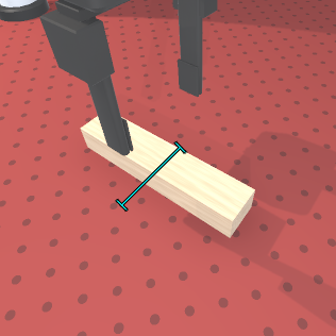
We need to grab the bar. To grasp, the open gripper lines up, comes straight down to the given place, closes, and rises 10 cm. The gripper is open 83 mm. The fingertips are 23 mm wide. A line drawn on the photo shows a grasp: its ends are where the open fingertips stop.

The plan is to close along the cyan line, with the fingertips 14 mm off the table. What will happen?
It's held firmly, and lifts cleanly.
